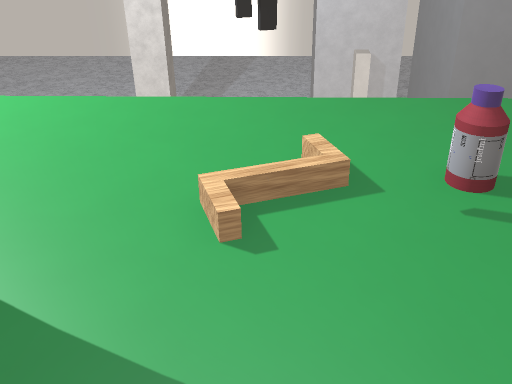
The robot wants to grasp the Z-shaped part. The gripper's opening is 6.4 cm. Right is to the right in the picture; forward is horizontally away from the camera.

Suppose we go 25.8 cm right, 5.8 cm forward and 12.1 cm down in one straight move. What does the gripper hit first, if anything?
The bottle
